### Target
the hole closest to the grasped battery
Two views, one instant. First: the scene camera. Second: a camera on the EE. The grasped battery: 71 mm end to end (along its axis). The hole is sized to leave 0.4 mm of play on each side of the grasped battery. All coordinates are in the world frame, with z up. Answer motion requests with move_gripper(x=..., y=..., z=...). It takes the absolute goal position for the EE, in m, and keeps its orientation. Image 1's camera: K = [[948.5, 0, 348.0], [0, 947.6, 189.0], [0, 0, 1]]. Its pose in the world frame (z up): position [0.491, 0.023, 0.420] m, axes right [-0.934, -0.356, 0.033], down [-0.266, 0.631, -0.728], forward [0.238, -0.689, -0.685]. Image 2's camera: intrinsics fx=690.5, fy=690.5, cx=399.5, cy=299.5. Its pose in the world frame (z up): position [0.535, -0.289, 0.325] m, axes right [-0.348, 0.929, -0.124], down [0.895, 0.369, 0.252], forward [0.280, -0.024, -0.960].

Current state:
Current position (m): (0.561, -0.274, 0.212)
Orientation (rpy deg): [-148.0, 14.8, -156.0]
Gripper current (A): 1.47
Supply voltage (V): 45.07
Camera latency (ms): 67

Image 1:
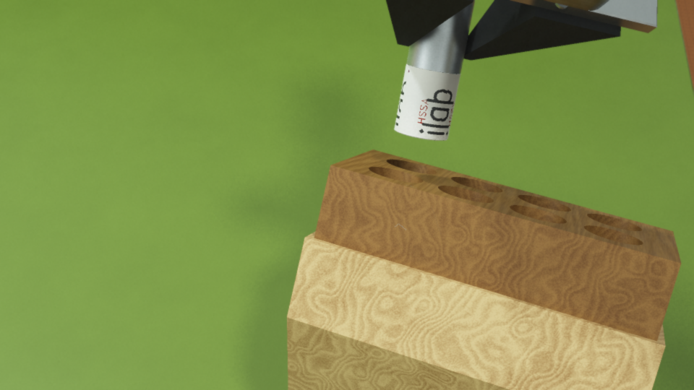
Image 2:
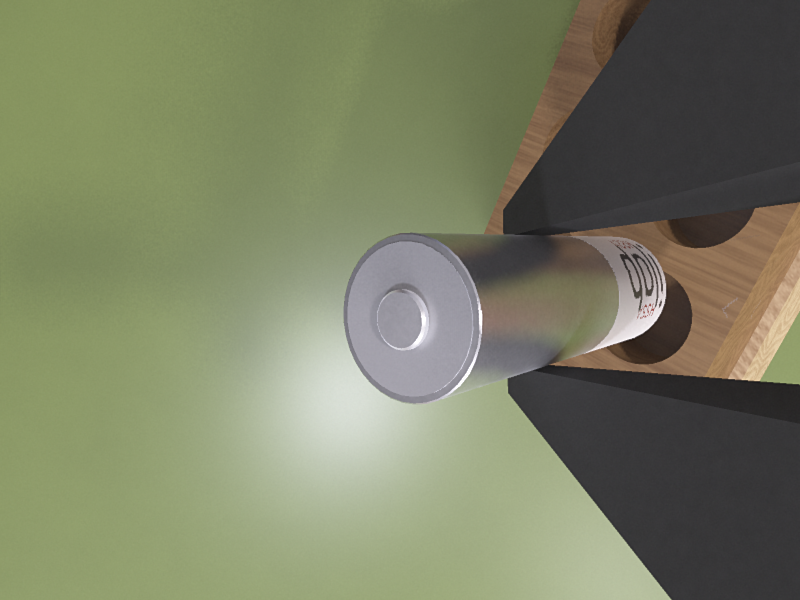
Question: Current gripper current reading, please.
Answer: 1.47 A
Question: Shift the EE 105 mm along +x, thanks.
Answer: move_gripper(x=0.666, y=-0.274, z=0.212)
